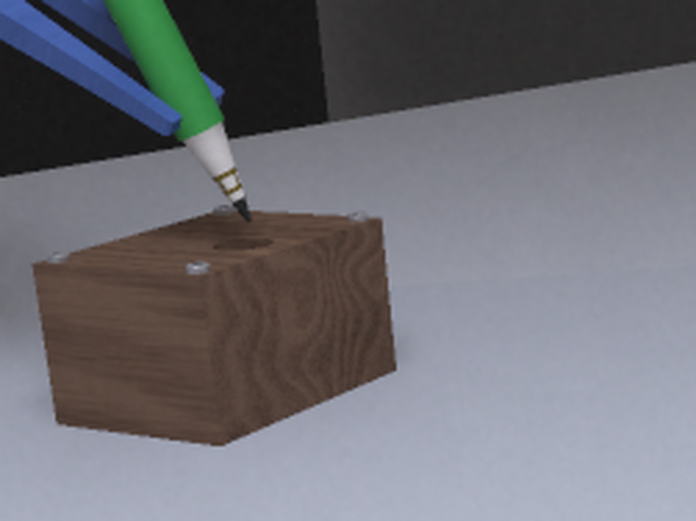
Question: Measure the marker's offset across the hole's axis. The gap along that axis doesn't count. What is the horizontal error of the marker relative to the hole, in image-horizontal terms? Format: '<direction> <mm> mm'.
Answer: right 2.7 mm
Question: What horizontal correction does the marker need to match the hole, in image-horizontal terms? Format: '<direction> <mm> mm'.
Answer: left 2.7 mm
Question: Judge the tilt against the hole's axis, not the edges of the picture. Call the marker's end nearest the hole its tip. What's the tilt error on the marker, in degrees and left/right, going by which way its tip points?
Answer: 21° right
